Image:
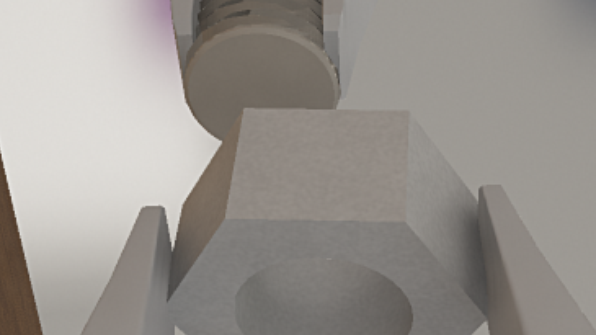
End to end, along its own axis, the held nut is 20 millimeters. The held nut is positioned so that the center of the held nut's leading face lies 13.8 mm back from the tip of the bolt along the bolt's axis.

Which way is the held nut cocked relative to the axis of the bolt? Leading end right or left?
Right
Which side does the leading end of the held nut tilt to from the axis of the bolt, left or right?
Right
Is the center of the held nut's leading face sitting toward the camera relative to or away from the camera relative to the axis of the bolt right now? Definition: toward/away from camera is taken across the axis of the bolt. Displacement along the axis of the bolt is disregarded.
Away
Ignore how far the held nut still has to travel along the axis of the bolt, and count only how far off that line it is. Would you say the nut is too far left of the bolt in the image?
No
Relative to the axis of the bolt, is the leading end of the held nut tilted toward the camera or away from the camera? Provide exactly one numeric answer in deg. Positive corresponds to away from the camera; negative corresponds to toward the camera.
-5.2
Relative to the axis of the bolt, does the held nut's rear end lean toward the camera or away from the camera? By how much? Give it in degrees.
Away, 5.2°
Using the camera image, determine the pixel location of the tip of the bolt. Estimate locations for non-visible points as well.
(261, 95)
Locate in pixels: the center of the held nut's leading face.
(333, 205)
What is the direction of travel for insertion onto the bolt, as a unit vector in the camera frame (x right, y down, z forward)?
[-0.04, -0.69, 0.72]
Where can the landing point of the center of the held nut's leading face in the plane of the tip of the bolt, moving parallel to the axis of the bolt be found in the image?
(333, 146)
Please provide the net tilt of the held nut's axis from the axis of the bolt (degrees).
6.2°
